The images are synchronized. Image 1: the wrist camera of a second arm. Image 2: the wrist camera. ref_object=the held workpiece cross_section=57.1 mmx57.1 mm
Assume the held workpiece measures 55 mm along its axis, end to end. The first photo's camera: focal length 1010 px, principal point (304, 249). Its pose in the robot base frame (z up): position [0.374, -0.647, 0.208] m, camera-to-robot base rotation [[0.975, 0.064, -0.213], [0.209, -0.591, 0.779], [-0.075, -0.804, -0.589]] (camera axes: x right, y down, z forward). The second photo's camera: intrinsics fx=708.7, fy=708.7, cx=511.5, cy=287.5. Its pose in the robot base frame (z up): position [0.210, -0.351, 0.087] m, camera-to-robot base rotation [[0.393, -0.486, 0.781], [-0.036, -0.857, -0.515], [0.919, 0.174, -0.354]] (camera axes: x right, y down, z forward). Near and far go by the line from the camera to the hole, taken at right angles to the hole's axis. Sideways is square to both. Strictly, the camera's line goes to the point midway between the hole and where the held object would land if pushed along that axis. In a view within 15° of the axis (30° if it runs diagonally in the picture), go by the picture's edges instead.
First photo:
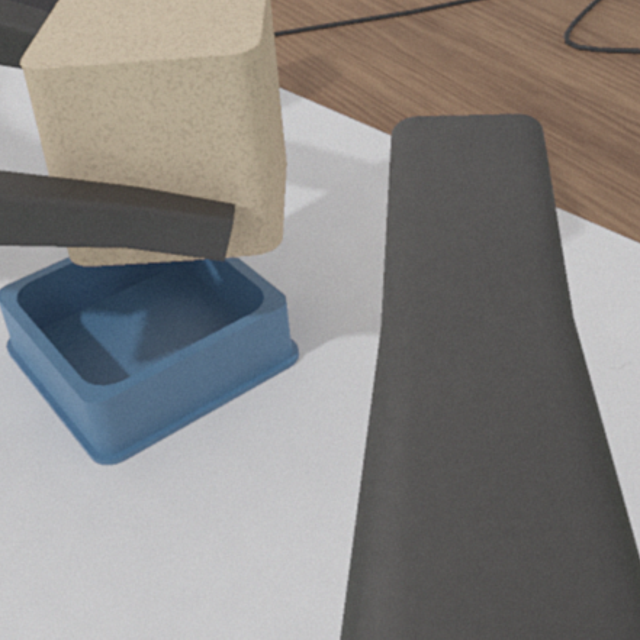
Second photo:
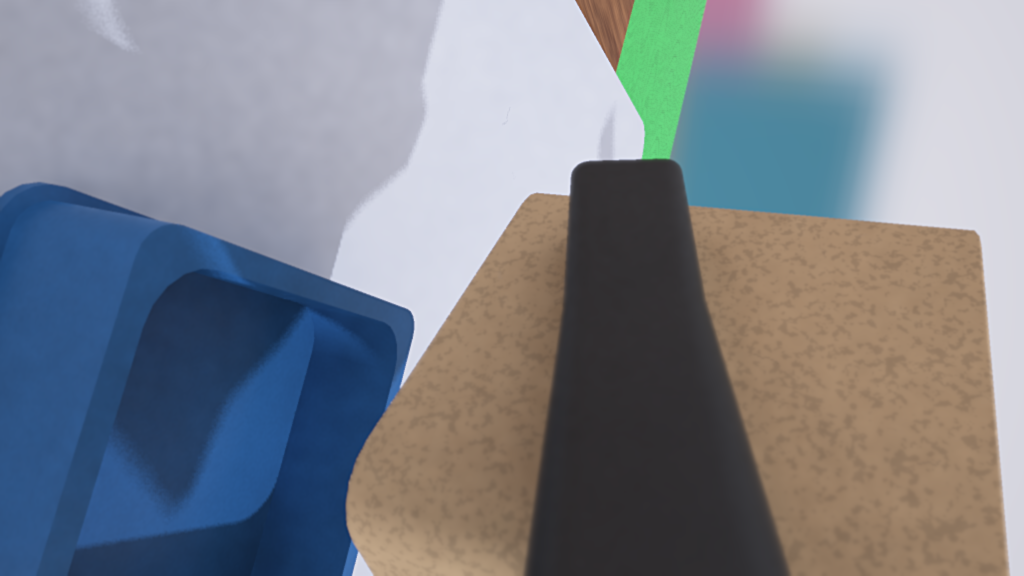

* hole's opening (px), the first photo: (138, 296)
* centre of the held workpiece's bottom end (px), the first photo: (184, 205)
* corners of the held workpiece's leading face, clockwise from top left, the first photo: (103, 165), (287, 152), (282, 254), (63, 268)
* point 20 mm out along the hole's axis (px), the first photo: (126, 242)
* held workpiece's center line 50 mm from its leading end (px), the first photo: (156, 37)
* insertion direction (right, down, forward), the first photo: [0.08, 0.80, 0.59]
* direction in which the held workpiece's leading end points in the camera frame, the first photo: [0.08, 0.84, 0.54]
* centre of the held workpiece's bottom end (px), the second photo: (499, 443)
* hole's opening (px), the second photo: (262, 496)
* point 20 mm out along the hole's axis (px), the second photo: (378, 537)
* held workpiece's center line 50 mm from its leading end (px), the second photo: (878, 536)
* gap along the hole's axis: 30 mm
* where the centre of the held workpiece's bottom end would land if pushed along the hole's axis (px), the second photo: (328, 396)
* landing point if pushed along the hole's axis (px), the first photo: (199, 289)
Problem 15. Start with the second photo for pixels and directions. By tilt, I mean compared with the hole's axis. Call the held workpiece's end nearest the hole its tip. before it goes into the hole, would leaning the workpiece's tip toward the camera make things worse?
no
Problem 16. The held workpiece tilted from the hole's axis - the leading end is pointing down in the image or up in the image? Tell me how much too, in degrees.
down, 1 degree
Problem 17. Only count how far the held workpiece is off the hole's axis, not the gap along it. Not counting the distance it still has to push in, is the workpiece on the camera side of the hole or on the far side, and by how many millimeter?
On the far side, 7 mm.
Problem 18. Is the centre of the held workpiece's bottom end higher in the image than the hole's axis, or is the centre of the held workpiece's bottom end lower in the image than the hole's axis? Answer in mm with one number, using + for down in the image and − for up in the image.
-17
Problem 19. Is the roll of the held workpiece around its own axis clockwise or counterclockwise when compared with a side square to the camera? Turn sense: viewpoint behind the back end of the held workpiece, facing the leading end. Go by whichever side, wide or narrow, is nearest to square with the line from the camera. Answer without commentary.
clockwise
